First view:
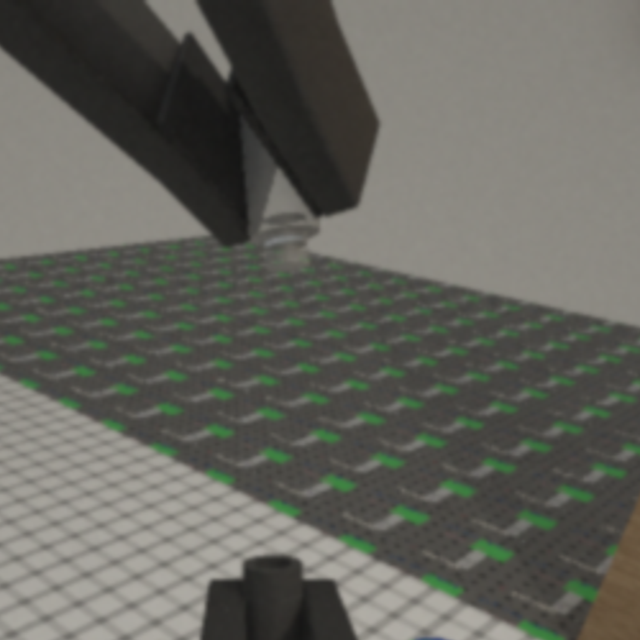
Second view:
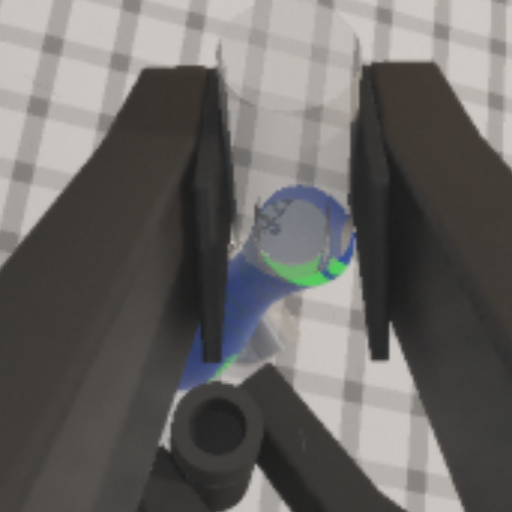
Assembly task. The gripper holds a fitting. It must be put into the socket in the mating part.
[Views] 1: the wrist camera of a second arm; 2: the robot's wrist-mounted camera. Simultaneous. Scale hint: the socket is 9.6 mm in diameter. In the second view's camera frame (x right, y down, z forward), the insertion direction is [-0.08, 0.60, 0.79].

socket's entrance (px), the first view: (272, 562)
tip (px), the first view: (287, 266)
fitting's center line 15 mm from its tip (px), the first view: (281, 184)
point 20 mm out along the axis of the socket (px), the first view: (271, 480)
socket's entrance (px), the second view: (217, 425)
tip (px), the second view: (292, 249)
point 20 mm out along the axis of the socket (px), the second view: (226, 379)
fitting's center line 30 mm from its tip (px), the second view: (289, 104)
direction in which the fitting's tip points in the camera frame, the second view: [0.04, 0.64, 0.77]
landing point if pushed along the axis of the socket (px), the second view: (248, 431)
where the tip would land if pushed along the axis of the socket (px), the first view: (287, 567)
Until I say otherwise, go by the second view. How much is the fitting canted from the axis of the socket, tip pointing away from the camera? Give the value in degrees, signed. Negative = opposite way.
-1.1
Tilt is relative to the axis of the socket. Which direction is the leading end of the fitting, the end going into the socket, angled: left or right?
right
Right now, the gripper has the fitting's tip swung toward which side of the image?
Right
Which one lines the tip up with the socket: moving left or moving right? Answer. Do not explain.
left
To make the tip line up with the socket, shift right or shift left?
left
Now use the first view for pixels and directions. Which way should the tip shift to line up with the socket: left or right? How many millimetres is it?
left, 3.6 mm
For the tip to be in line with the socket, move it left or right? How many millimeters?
left, 3.6 mm
